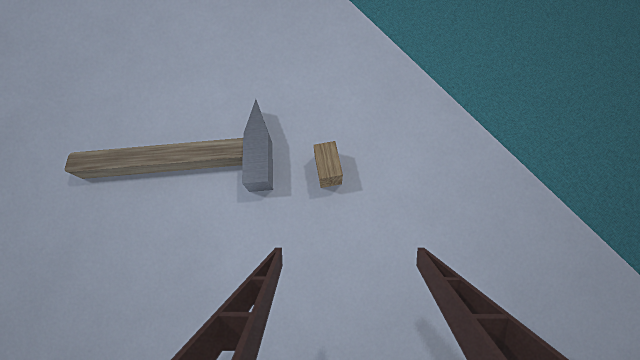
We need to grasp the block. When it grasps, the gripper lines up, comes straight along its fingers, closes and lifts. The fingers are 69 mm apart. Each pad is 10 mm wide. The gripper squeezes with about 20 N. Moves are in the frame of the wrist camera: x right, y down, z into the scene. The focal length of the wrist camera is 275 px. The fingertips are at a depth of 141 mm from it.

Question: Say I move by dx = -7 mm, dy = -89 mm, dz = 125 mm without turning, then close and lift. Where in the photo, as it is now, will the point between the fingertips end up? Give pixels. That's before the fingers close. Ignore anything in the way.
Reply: [328, 128]

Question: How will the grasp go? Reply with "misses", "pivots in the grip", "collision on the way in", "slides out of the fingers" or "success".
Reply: misses
